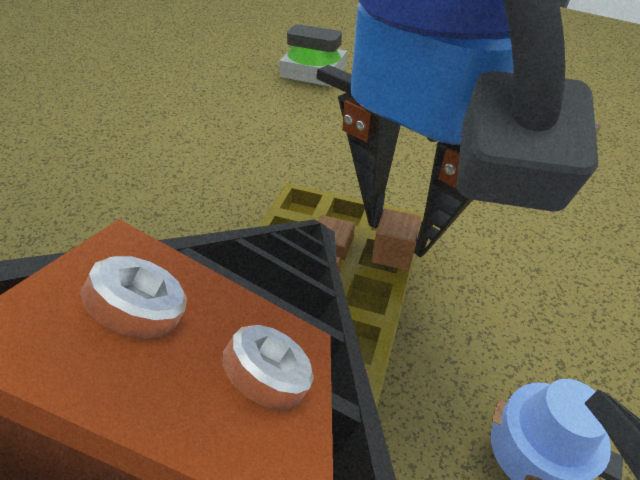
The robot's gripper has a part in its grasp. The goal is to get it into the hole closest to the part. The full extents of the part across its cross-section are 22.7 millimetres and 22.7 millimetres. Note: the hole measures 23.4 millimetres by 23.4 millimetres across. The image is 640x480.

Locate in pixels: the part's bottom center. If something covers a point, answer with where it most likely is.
(393, 254)

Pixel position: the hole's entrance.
(381, 255)

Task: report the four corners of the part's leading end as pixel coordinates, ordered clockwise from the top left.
(379, 238), (413, 246), (407, 270), (372, 262)

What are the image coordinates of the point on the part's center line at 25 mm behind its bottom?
(399, 224)

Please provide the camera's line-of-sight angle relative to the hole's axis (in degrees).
44.2 deg

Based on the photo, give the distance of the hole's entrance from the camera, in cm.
27.8 cm

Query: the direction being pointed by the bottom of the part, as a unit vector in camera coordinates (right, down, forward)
[-0.02, 0.71, 0.70]

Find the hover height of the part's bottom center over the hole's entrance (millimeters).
2.7 mm

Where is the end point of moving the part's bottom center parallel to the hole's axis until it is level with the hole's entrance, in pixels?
(392, 257)

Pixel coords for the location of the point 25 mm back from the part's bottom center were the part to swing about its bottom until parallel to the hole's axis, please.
(399, 224)

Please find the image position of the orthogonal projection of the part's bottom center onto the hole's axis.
(381, 252)

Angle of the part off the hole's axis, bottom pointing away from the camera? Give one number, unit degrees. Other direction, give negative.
0.0

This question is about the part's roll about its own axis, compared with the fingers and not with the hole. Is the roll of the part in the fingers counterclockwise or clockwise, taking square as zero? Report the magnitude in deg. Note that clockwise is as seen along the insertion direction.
Counterclockwise, 27.5 deg

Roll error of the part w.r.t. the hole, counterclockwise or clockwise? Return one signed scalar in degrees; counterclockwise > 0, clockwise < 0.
1.4
